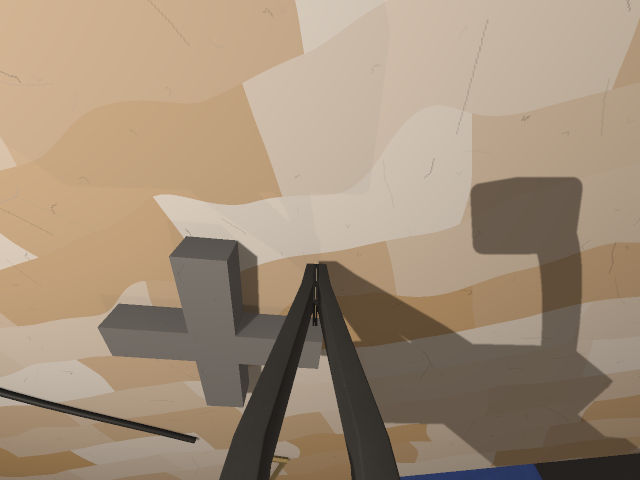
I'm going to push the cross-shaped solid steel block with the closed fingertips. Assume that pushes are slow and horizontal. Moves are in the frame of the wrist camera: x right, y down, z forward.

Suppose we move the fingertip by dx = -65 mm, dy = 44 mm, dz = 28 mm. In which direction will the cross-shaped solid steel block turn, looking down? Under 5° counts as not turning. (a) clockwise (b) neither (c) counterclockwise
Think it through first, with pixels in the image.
The push goes from (316, 277) to (223, 335).
In the image, it goes mostly left.
The center of mass is at (219, 336).
The push's line passes through the center of mass.
Pushing left, through the center of mass, slides it with almost no turn.
Answer: b

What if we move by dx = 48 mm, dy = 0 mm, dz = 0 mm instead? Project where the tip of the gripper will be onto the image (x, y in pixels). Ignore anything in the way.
(398, 277)

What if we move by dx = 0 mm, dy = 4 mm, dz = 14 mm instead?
(316, 280)

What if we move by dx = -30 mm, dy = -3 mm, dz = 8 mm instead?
(268, 269)

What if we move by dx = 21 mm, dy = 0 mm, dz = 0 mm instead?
(351, 277)

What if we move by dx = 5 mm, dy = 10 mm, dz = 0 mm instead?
(324, 294)
